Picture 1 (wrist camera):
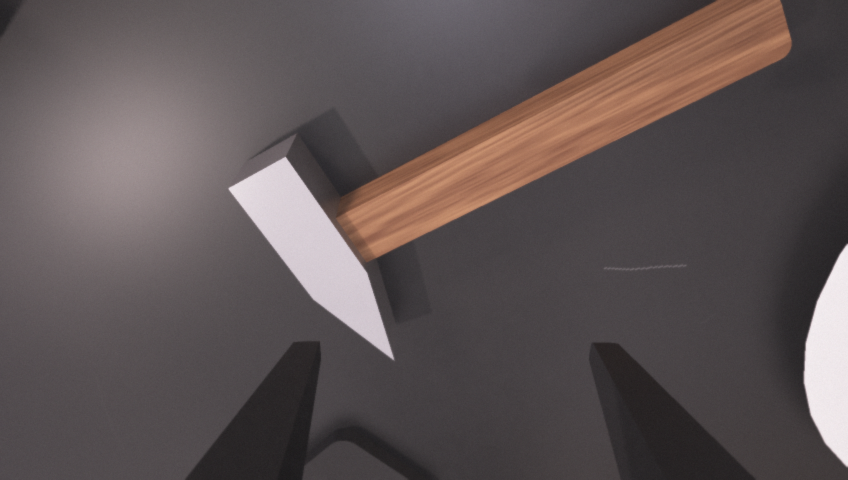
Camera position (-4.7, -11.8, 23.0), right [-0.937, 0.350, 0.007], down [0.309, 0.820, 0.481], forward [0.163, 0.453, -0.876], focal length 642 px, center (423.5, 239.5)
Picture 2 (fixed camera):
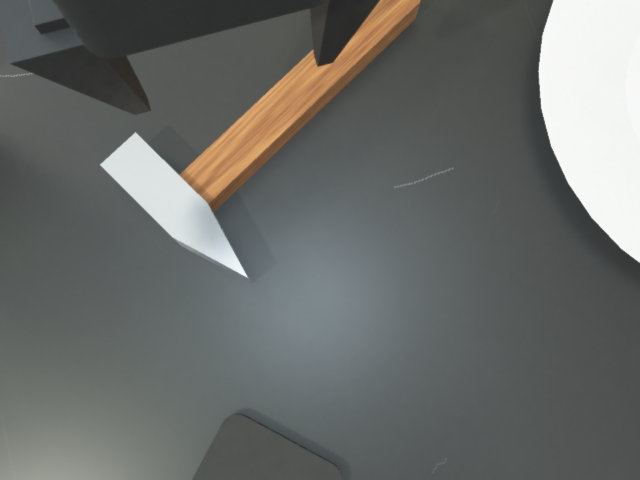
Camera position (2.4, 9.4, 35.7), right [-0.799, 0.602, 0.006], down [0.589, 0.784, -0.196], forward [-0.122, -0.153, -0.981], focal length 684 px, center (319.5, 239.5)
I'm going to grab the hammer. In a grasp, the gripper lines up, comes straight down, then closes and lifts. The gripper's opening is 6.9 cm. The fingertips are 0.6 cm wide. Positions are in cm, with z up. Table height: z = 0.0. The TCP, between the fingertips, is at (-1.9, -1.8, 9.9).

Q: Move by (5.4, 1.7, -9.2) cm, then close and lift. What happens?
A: It's held firmly, and lifts cleanly.

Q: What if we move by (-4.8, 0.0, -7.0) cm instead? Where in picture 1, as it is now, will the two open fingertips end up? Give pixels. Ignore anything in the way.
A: (477, 178) and (679, 180)

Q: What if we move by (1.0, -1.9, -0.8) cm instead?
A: (257, 285) and (526, 286)
